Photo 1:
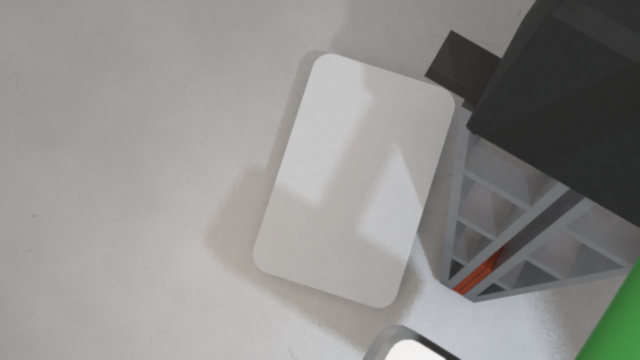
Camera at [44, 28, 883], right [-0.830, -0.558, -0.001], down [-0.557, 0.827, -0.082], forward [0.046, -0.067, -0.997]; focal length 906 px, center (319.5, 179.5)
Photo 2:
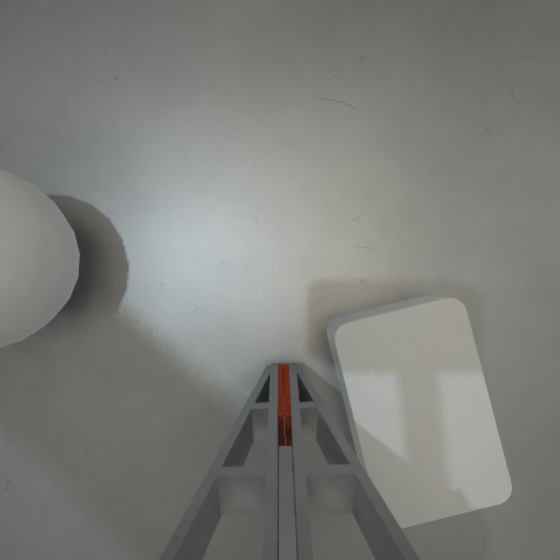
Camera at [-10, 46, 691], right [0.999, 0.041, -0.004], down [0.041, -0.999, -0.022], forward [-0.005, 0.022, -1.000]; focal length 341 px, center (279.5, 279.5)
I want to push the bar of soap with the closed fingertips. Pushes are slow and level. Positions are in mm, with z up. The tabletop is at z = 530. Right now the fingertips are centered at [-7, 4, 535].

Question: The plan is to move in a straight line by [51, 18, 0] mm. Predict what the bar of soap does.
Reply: It slides, and turns clockwise by about 30° (seen from above).

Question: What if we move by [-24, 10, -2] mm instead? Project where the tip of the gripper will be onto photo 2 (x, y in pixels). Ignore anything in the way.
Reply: [232, 352]

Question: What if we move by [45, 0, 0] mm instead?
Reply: [382, 383]
